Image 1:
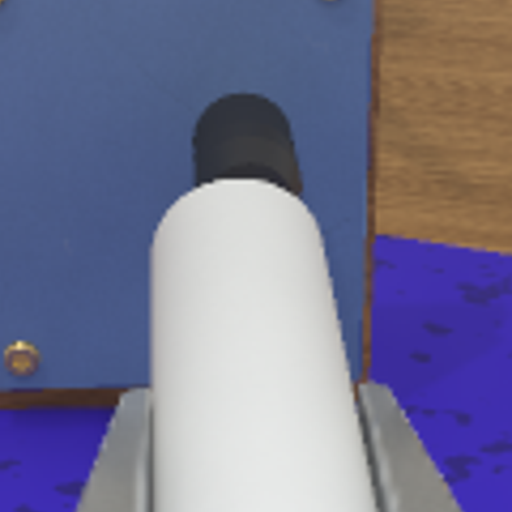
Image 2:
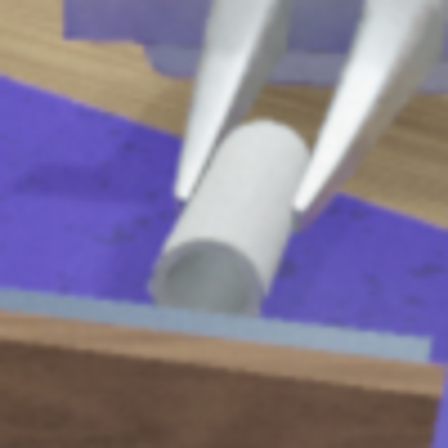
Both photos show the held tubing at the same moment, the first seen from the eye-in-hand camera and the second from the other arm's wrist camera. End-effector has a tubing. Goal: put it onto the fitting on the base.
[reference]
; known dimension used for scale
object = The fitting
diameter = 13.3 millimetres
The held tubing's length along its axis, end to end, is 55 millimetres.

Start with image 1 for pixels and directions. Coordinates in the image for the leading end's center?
[237, 254]
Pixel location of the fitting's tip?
[249, 204]
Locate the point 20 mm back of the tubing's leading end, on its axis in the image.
[247, 357]
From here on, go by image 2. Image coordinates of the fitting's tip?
[162, 369]
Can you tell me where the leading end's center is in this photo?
[206, 290]
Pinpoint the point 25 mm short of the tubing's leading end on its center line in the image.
[234, 230]
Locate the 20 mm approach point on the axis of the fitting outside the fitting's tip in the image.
[192, 299]
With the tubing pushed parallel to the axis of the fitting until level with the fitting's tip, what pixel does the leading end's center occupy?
[176, 360]
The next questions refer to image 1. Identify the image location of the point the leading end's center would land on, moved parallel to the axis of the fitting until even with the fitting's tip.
[231, 189]
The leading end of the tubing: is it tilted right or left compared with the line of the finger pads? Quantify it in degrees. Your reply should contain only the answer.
left, 1°
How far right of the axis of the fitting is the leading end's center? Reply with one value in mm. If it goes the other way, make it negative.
-1.9
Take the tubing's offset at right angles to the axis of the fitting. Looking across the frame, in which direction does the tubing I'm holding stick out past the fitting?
To the left.
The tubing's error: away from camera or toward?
Toward the camera.
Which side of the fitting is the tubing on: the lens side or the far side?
the lens side
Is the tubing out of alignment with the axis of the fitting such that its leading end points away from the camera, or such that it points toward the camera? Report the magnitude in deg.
toward, 7°
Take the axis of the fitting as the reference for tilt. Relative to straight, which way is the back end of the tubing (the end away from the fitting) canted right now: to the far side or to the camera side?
Far side
